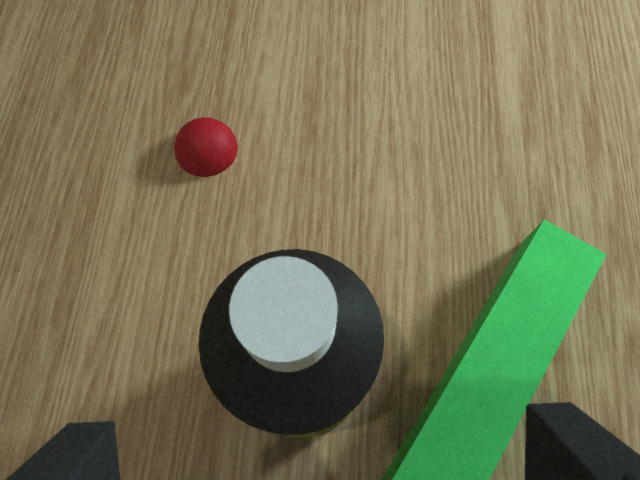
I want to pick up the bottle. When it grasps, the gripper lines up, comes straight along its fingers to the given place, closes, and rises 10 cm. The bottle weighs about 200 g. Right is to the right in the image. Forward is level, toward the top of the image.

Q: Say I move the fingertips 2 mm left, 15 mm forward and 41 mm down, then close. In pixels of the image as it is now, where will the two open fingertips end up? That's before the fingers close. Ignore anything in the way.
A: (172, 407) and (462, 395)

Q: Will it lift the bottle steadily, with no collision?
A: No

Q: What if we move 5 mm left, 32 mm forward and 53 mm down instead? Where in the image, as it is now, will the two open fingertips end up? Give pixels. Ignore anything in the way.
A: (176, 356) and (435, 345)

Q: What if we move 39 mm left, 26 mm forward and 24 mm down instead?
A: (22, 360) and (337, 348)

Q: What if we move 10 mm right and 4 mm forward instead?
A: (169, 446) and (569, 429)

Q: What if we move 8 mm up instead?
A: (104, 469) and (540, 451)

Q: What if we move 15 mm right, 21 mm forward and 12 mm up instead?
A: (188, 357) and (607, 340)
